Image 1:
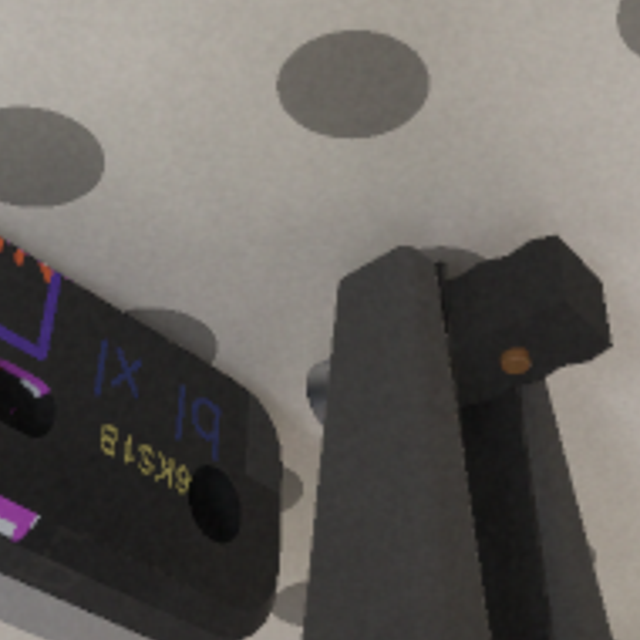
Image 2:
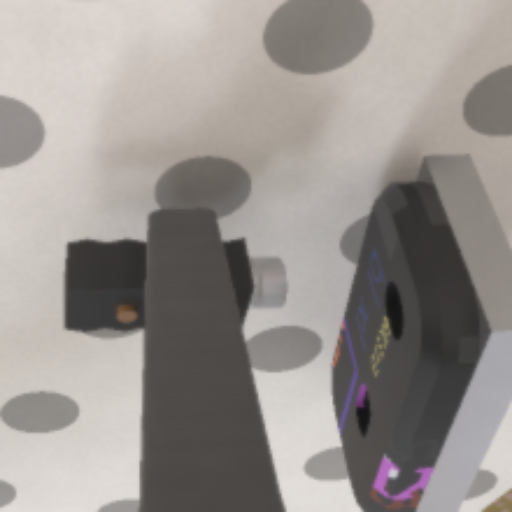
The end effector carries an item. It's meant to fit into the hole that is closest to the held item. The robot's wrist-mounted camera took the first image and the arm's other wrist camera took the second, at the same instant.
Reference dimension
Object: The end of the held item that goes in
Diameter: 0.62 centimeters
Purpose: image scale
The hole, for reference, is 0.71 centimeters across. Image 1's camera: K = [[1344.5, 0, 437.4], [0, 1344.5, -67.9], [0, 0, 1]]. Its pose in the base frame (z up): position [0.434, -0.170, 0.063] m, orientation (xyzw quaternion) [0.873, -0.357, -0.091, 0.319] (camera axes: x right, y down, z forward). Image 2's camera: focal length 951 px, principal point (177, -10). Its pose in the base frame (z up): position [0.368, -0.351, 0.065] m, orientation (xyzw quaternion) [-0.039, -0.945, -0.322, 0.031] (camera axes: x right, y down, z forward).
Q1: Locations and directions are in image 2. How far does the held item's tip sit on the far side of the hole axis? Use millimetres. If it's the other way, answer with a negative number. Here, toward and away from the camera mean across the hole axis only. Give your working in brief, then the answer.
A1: Image 2: tip at (280, 282), hole at (394, 310)
Image 1: tip at (325, 397), hole at (215, 503)
Let g be the gap along the axis, d the offset away from image 2's camera, and s the offset downward in image 2
s ≈ -4.0 mm
In image 2 it looks 13.7 mm out along the axis: 0.96 g + 0.29 d = 13.7
In image 1 it looks -4.0 mm across the axis (down is positive): -0.95 d + 0.31 s = -4.0
Solving: g = 13.4 mm, d = 2.9 mm
Answer: 2.9
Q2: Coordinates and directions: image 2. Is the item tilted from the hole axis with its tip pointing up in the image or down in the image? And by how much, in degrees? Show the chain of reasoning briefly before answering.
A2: Tip at (280, 282)
20 mm back along its center line: (124, 284)
If it were straight, that would be at (123, 289)
The difference has a component of 4.2 px up in the image
At about 8.39 px/mm, that's 4.2 / 8.39 = 0.5 mm
Its tail end leans asin(0.5 / 20) = 1° that way, so its tip points down in the image
Answer: 1° down
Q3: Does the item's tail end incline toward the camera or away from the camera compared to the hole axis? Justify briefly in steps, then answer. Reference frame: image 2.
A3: If it were straight, the item would be seen about 79° from end-on
It's seen about 75° from end-on
Its tail end leans 79 - 75 = 4° toward the camera, so its tip points away from the camera
Answer: toward
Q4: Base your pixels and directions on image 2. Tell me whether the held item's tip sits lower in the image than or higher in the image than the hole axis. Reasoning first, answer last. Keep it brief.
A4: Tip at (280, 282), hole at (394, 310)
Gap along the axis ≈ 13.5 mm
Pushed straight in, it lands at (383, 277)
Its miss has a component of 33.0 px up in the image
Scale that way ≈ 8.33 px/mm
Offset = 33.0 / 8.33 = 4.0 mm
Answer: higher
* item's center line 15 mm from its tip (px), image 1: (463, 340)
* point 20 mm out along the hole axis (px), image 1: (384, 419)
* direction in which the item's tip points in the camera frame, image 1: [-0.84, 0.45, 0.31]
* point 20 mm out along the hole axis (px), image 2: (235, 317)
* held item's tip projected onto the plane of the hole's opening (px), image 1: (216, 453)
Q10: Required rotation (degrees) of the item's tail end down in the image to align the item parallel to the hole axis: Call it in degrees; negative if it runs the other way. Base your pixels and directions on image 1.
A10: -4
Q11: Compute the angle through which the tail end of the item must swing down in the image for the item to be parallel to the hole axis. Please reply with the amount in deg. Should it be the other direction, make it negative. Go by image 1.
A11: -4
